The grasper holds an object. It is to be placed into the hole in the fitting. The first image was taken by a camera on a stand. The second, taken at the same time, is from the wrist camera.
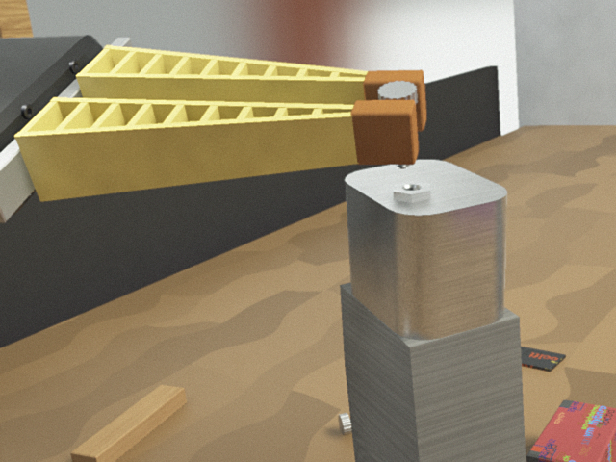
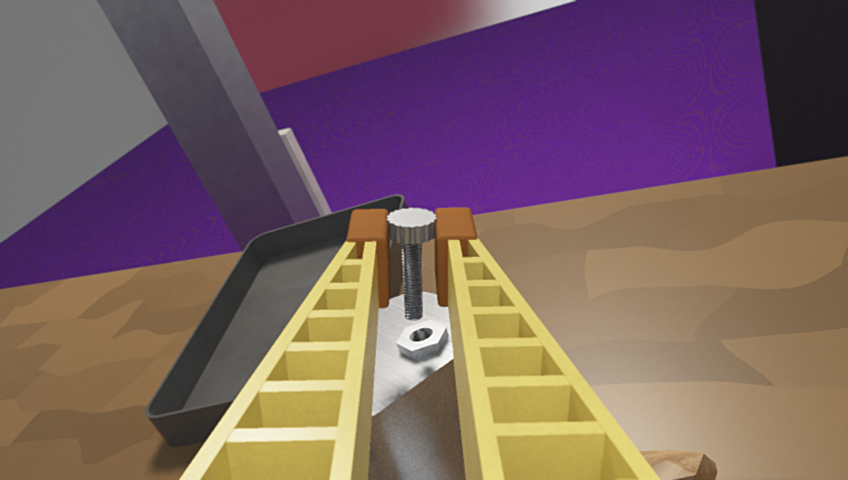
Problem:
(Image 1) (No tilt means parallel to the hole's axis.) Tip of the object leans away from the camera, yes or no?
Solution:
Yes

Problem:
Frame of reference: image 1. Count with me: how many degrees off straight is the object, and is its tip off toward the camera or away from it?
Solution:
15 degrees, away from the camera.

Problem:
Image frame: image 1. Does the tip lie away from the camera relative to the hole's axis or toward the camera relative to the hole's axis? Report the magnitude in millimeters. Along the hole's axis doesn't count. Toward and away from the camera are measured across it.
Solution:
0.4 mm away

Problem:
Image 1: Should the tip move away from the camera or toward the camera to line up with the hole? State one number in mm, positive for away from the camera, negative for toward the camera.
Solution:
-0.4

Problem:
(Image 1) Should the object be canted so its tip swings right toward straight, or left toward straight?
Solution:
Left

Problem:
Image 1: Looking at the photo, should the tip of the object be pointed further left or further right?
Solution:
It should be pointed further left.

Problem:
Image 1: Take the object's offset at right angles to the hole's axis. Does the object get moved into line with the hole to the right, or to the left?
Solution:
right

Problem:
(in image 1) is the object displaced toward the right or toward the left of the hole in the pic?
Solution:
toward the left
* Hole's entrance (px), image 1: (411,187)
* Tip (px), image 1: (403,165)
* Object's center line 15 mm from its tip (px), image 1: (400,125)
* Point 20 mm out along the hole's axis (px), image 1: (410,128)
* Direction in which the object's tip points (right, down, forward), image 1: [0.13, 0.80, 0.58]
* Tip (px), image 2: (413,316)
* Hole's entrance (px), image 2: (421,334)
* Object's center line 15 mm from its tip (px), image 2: (412,264)
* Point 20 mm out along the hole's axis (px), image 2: (400,270)
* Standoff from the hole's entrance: 7.5 mm
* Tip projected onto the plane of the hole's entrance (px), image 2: (421,340)
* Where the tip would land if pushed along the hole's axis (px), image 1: (403,187)
